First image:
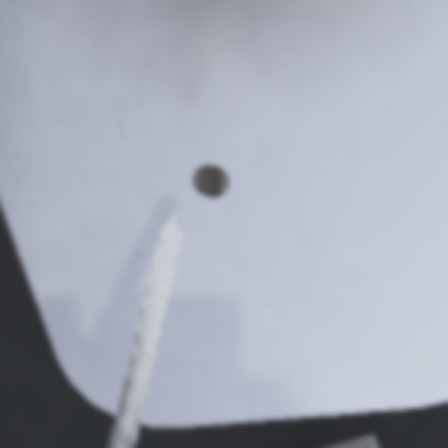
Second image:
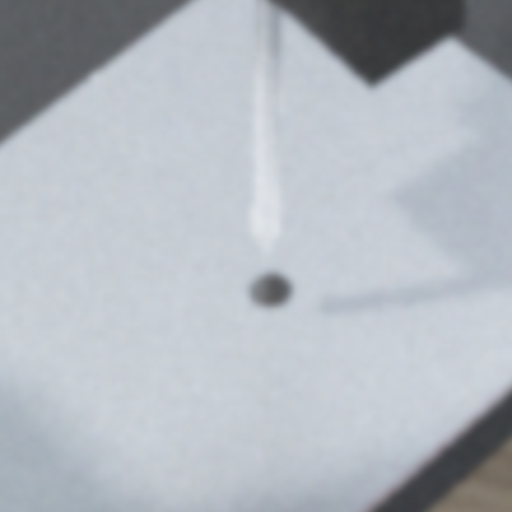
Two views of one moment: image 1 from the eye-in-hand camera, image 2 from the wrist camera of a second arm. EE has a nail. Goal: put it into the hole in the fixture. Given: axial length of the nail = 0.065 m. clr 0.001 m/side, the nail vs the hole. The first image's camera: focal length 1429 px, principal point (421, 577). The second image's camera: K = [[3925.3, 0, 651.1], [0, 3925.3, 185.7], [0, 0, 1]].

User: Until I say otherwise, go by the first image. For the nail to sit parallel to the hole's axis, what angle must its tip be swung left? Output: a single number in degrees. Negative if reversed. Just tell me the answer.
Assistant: 1.1

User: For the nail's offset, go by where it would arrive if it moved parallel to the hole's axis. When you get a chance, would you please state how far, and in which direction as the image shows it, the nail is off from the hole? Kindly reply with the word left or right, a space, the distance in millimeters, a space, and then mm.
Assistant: left 2.6 mm

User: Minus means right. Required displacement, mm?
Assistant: -2.6 mm

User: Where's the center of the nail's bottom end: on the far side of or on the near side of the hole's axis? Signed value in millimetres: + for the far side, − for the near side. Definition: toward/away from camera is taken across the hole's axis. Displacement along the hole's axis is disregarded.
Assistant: -1.0

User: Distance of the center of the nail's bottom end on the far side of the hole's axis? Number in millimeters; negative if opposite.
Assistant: -1.0

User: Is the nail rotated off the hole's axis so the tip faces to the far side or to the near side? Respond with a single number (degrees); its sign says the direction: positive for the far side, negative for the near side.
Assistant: -3.4

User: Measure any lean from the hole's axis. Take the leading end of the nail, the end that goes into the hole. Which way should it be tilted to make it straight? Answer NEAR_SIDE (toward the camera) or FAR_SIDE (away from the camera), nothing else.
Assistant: FAR_SIDE
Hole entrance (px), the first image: (211, 181)
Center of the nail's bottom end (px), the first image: (176, 215)
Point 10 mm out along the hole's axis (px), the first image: (200, 237)
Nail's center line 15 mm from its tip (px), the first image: (152, 315)
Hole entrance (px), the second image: (270, 290)
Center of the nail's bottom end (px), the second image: (266, 252)
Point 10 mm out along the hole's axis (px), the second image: (264, 218)
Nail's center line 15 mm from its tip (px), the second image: (267, 137)
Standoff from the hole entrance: 8.8 mm
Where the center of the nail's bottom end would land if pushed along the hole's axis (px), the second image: (271, 316)
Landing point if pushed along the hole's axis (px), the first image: (186, 166)

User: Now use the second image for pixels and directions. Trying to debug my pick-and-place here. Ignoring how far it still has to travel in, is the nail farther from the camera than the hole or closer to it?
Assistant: Closer

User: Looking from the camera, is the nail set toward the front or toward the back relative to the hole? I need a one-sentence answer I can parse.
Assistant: It is set toward the front.
